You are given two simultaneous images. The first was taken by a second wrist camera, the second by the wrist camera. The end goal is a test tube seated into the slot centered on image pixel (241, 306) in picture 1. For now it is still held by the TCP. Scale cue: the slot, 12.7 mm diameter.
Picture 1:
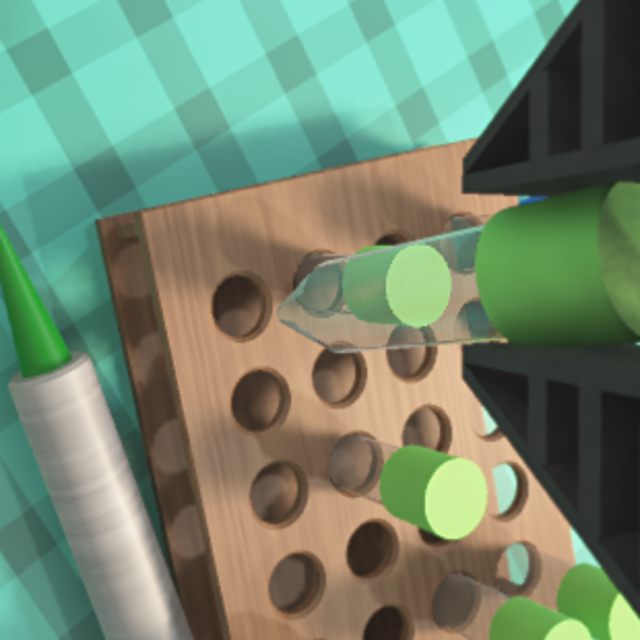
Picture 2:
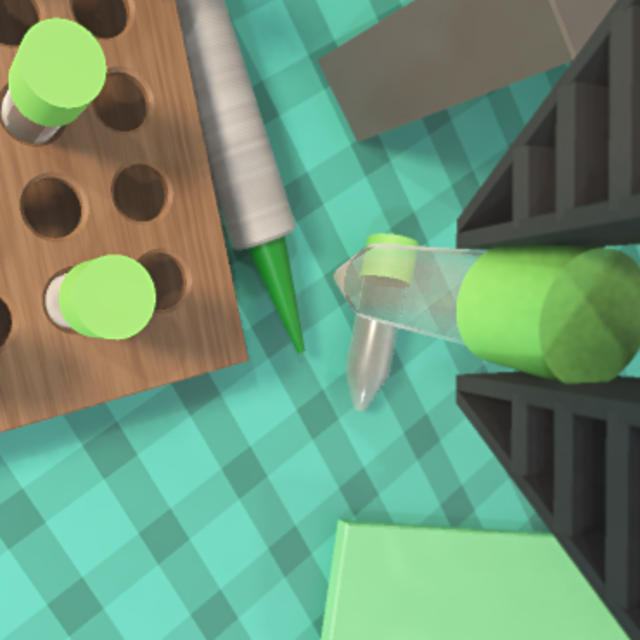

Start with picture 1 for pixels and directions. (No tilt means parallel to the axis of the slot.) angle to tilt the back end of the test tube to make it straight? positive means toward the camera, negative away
+5°

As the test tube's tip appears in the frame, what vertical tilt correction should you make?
Tip tilted up

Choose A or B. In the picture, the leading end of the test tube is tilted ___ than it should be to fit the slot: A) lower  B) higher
A

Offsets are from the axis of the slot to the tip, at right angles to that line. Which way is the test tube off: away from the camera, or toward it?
toward

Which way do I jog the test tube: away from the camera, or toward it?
away

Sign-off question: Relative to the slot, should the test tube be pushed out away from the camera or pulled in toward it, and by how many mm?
Out away from the camera, 17.4 mm
